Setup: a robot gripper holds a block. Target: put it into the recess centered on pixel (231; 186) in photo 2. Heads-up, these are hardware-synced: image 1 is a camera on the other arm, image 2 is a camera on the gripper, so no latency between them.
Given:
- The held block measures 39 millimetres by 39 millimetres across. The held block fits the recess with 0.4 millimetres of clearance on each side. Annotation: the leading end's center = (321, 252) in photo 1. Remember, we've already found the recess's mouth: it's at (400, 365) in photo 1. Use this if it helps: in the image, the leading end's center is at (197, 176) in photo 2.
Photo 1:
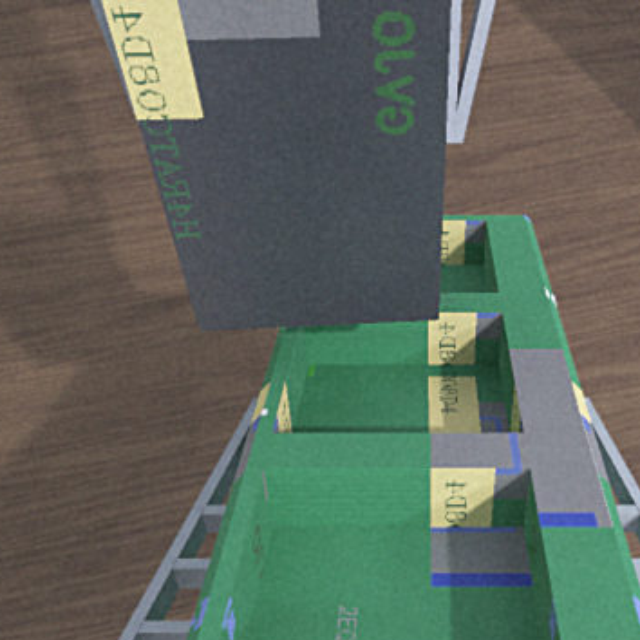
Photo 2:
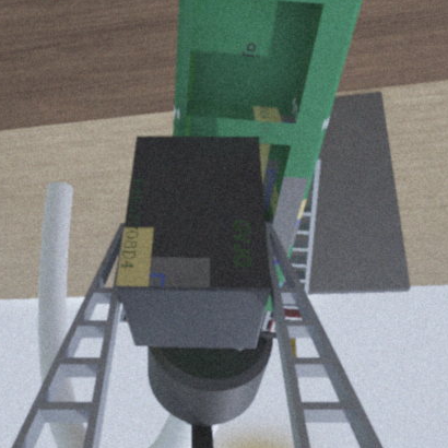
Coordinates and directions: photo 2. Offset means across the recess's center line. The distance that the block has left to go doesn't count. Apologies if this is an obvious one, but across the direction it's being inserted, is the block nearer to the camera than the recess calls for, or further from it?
nearer

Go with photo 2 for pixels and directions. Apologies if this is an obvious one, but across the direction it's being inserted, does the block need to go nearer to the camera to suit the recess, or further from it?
further
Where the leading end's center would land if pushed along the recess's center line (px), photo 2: (198, 154)

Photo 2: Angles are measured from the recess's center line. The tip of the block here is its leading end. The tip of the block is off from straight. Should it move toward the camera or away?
away

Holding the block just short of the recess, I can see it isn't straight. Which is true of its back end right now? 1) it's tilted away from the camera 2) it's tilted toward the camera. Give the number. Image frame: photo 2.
1
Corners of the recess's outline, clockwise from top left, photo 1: (303, 312), (502, 312), (524, 432), (272, 432)

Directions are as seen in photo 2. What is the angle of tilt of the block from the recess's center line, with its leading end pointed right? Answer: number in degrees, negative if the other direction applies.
1.2

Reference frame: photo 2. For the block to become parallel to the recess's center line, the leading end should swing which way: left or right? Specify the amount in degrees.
Left, 1.2°
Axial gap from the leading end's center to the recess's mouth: 15.6 mm
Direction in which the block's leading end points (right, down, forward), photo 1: [-0.01, 0.62, 0.78]
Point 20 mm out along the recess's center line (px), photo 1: (398, 261)
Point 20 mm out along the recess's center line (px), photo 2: (233, 216)
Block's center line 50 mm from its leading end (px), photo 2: (194, 303)
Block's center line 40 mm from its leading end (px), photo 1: (295, 21)
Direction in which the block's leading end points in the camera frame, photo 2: [0.03, -0.82, 0.57]

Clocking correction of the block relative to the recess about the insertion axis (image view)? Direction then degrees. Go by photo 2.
CW 4.5 deg

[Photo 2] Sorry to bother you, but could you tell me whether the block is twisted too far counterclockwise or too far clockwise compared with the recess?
Counterclockwise

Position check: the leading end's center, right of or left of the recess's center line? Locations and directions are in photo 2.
Left

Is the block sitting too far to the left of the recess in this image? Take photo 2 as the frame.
Yes
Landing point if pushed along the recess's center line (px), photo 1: (327, 328)

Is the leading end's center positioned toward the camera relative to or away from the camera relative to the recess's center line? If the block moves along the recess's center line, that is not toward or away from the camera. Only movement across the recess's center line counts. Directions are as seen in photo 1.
Away

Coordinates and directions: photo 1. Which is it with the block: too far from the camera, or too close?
Too far from the camera, 14.6 mm.

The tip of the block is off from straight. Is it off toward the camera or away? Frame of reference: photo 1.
away

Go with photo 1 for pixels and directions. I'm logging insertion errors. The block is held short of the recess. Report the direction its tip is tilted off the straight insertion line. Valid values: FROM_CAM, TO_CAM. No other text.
FROM_CAM
